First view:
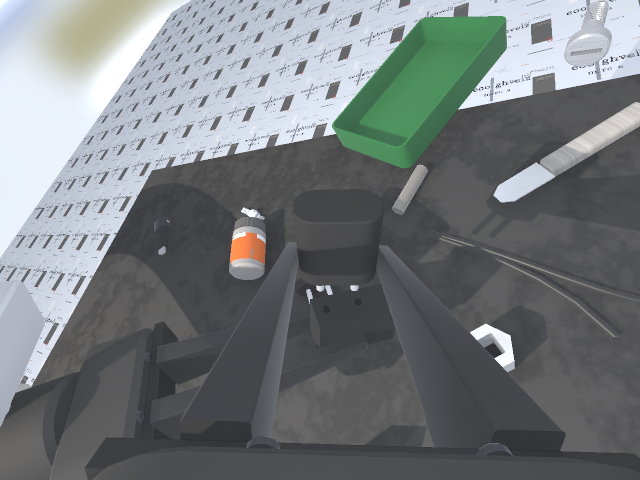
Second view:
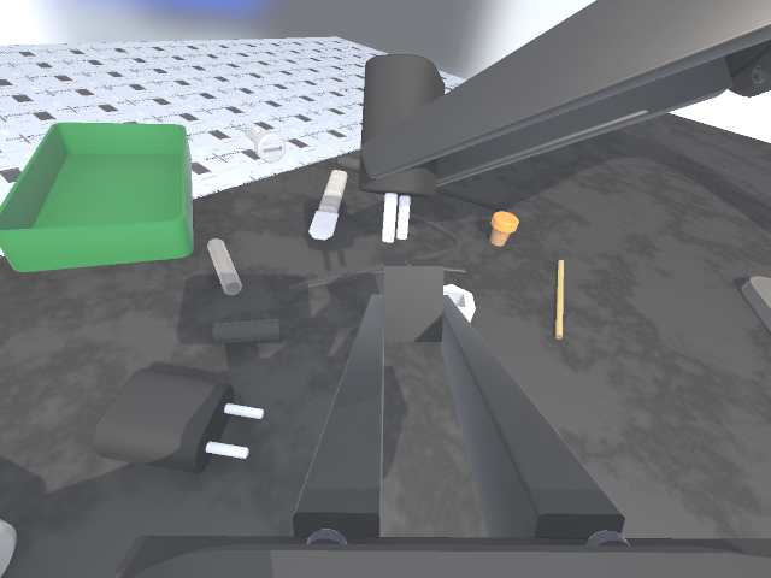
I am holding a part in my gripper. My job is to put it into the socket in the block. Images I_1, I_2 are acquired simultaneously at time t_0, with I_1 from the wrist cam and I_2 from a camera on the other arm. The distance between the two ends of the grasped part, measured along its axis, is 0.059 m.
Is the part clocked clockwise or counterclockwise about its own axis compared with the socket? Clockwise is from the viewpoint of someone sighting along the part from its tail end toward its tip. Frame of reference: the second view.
Clockwise

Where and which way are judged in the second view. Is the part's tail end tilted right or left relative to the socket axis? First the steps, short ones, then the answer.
Tip at (395, 240)
50 mm back along its center line: (405, 103)
If it were straight, that would be at (396, 105)
The difference has a component of 9.6 px right
At about 2.72 px/mm, that's 9.6 / 2.72 = 3.5 mm
Its tail end leans asin(3.5 / 50) = 4° that way, so its tip points left
So: Right

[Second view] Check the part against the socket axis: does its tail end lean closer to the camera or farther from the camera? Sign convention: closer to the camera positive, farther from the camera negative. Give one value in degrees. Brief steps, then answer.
Tip at (395, 240)
50 mm back along its center line: (405, 103)
If it were straight, that would be at (396, 105)
The difference has a component of 3.1 px closer to the camera
At about 0.91 px/mm, that's 3.1 / 0.91 = 3.4 mm
Its tail end leans asin(3.4 / 50) = 4° that way, so its tip points farther from the camera
So: 4

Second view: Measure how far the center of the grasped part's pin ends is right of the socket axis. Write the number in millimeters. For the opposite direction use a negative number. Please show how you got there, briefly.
Tip at (395, 240), socket at (408, 262)
Gap along the axis ≈ 8.9 mm
Pushed straight in, it lands at (395, 263)
Its miss has a component of 13.3 px left
Scale that way ≈ 2.53 px/mm
Offset = 13.3 / 2.53 = 5.3 mm
So: -5.3
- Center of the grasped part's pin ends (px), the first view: (337, 288)
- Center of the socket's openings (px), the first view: (342, 305)
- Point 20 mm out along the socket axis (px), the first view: (344, 280)
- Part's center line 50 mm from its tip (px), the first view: (337, 221)
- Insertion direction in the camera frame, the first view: [-0.01, 0.77, 0.63]
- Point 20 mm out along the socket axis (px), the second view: (409, 211)
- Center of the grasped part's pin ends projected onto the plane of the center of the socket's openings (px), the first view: (336, 299)
